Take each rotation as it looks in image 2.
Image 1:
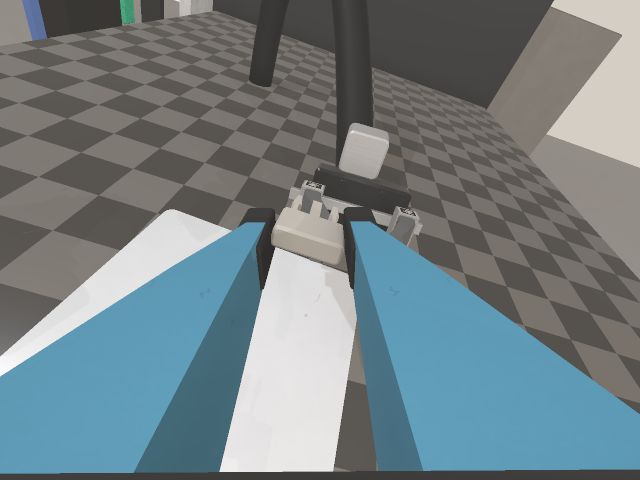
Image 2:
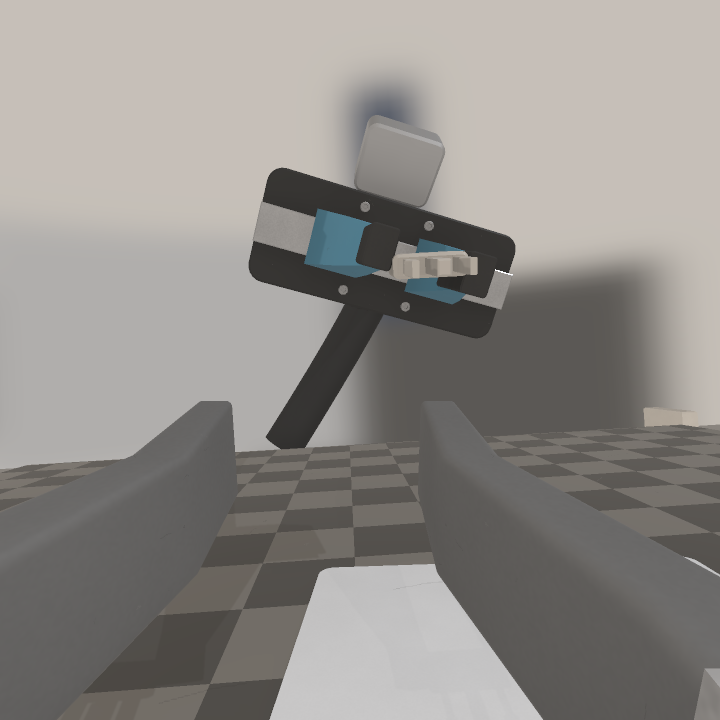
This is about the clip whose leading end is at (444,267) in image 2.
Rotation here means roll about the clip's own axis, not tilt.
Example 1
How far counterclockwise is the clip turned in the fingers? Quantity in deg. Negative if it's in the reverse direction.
+18
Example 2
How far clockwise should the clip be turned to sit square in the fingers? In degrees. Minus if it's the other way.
+18
